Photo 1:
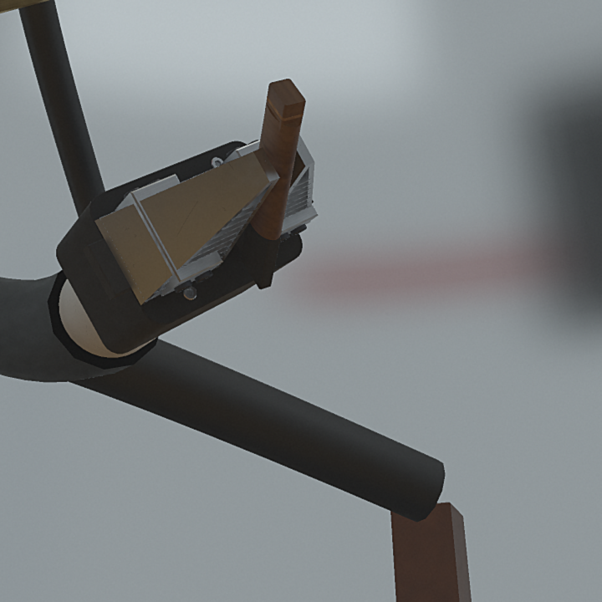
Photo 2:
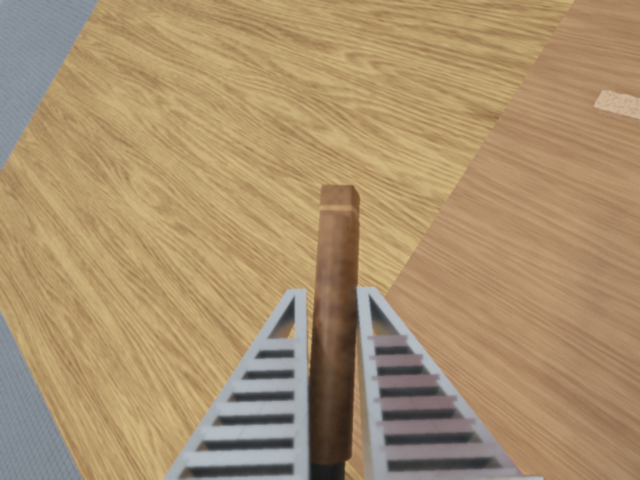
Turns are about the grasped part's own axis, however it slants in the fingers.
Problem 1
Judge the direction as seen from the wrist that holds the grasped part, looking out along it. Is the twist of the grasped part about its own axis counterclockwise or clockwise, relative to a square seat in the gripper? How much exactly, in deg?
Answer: 12 degrees counterclockwise
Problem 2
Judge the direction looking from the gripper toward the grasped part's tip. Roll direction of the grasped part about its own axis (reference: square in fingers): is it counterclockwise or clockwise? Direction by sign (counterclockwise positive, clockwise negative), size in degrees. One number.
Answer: 12
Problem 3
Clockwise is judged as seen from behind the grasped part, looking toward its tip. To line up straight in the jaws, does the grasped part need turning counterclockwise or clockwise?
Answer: Clockwise
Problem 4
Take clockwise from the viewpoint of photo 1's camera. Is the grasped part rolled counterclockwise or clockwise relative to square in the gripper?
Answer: Clockwise
